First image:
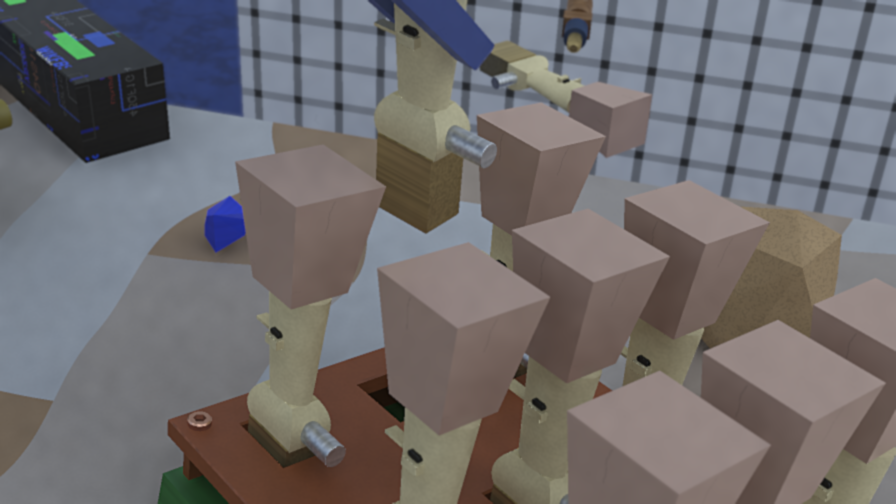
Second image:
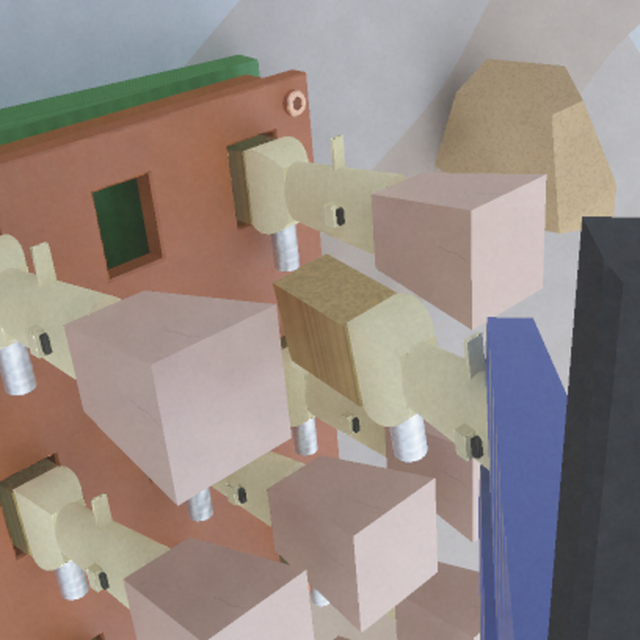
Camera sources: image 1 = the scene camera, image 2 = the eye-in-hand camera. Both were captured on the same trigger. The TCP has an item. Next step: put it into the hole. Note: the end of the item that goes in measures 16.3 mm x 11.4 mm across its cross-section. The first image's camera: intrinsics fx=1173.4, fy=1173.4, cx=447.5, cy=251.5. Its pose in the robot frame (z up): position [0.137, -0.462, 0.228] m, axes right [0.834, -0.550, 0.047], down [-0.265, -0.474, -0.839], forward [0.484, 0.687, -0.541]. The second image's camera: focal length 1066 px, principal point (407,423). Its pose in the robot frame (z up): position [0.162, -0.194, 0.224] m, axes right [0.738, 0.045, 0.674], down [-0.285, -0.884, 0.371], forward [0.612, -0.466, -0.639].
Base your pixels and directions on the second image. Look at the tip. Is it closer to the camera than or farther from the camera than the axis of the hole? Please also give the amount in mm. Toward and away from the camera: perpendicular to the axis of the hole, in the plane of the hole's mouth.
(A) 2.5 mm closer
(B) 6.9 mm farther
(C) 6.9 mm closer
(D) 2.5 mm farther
A

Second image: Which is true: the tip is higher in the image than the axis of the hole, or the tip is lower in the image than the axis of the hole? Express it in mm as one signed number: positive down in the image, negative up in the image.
2.6

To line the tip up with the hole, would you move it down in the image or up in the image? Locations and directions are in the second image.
Up

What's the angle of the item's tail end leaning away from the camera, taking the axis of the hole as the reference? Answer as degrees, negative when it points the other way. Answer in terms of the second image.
-5

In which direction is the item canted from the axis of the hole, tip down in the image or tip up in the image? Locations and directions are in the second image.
Up

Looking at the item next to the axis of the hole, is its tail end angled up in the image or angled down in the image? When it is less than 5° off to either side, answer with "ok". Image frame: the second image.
Down

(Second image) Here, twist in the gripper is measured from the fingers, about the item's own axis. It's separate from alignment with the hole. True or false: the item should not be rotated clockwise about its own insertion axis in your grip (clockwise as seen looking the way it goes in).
False

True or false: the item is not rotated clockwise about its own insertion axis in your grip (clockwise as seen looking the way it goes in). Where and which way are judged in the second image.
True

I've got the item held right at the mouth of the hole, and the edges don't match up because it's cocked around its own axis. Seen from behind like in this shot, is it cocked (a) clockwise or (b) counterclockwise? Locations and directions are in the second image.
b

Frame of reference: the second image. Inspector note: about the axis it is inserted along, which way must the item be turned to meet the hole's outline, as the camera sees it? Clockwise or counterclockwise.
clockwise
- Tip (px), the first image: (416,210)
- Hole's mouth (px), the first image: (399,393)
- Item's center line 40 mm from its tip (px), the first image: (425,58)
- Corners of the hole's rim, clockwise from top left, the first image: (356,383), (397,368), (441,404), (400,420)
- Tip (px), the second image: (306,306)
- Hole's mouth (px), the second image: (130,227)
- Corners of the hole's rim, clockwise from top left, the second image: (93,192), (149,173), (164,258), (111,280)
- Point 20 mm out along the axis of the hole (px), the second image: (193,249)
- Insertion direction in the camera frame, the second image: [-0.76, -0.32, 0.57]
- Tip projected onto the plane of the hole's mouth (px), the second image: (116,235)
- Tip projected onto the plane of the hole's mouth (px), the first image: (390,399)
